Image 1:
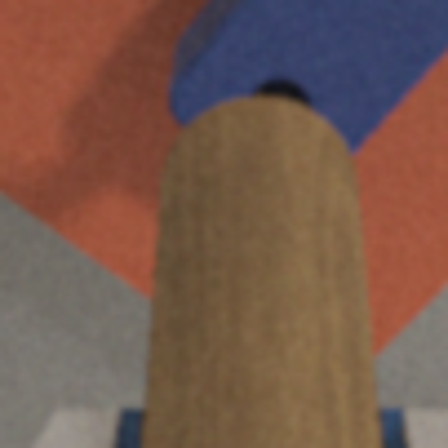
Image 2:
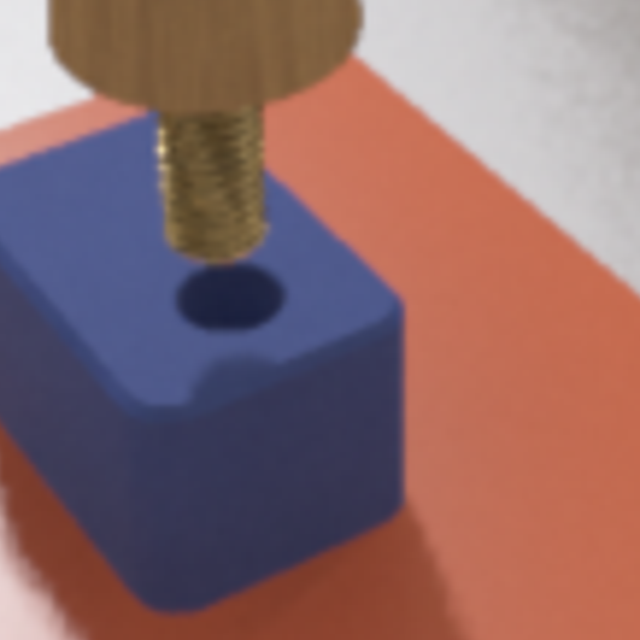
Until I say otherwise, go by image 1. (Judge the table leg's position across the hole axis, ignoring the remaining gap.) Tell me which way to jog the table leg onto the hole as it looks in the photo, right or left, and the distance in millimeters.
Right, 3.4 millimeters
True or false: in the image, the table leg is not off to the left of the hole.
False
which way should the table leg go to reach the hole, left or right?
right
